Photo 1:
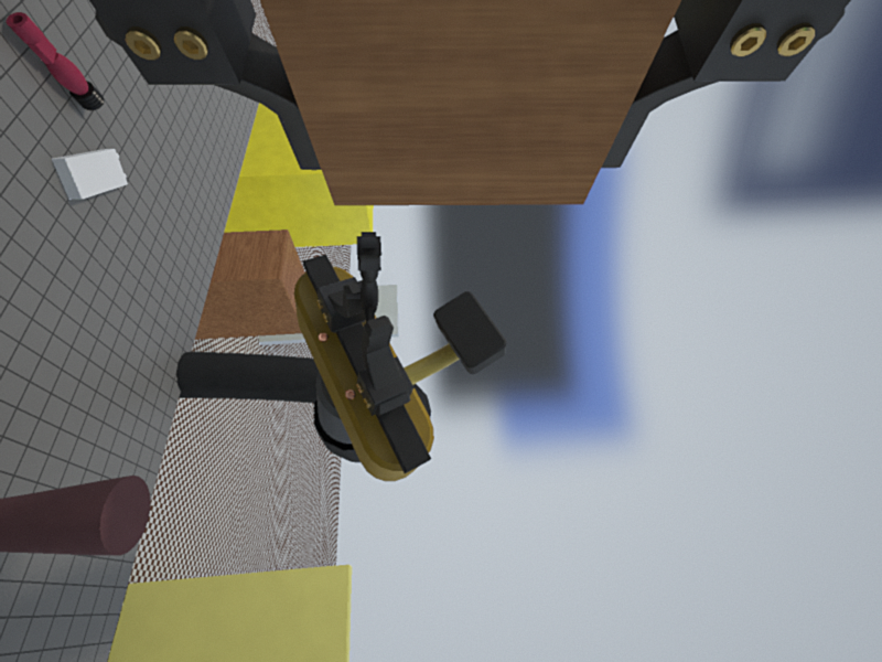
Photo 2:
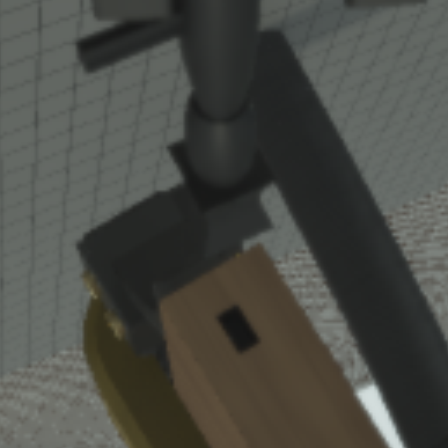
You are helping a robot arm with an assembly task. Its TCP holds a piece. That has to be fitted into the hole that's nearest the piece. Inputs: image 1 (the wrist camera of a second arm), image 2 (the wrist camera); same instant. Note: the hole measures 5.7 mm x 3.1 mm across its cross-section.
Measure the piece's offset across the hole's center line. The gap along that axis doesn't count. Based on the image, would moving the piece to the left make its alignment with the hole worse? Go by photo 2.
Yes
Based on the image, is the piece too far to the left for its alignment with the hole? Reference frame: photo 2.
Yes
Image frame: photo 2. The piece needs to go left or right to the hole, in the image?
Right
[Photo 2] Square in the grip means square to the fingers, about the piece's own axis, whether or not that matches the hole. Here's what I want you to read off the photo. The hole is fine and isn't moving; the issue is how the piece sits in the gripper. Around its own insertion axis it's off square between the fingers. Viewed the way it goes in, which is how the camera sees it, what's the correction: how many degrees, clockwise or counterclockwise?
23 degrees clockwise
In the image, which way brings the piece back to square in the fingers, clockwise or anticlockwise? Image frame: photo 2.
clockwise
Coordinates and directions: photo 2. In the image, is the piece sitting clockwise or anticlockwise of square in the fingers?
anticlockwise
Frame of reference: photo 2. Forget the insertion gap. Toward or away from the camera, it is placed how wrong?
Too far away from the camera
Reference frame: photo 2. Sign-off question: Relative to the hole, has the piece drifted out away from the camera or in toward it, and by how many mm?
Out away from the camera, 3.3 mm
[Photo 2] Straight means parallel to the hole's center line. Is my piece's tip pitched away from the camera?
No.
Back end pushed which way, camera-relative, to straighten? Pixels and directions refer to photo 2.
Toward the camera.
